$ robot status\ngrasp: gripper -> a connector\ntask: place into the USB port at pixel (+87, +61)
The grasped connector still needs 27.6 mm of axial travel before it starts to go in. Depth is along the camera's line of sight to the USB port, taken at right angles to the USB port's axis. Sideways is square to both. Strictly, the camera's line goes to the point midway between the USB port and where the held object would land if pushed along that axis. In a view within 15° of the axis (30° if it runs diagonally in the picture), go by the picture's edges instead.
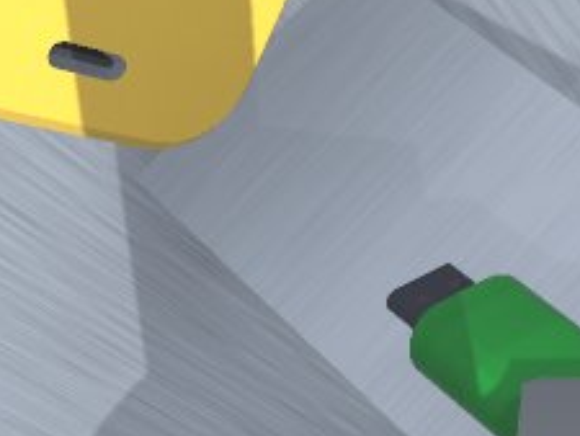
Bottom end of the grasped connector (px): (419, 285)
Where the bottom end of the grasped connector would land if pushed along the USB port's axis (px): (261, 149)
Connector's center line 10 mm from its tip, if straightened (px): (482, 340)
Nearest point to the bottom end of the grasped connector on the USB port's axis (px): (251, 209)
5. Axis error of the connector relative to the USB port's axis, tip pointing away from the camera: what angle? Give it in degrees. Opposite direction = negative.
2.6
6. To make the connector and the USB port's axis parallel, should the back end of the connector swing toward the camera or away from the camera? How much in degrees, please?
2.6° away
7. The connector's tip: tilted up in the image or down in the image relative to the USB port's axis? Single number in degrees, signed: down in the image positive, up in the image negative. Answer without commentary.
1.6
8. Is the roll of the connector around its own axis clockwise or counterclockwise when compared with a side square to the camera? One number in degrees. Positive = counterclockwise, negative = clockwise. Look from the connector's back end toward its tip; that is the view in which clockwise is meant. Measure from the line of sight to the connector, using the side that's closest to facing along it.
-34.5
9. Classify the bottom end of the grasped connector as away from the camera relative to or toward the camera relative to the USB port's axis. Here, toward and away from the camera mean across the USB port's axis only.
Away
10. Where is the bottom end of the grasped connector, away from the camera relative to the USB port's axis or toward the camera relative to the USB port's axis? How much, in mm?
24 mm away
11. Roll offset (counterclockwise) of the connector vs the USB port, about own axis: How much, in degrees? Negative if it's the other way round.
35.7
